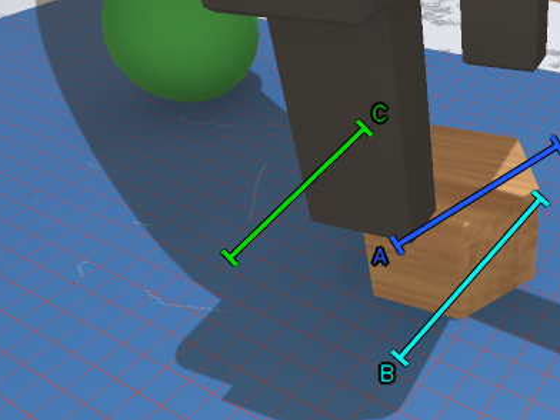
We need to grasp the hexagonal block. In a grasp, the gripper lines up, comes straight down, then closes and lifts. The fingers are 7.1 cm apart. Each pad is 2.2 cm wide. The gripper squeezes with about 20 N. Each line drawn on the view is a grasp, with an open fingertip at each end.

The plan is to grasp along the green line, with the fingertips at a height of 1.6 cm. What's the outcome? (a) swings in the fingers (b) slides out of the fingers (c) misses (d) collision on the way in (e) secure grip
c
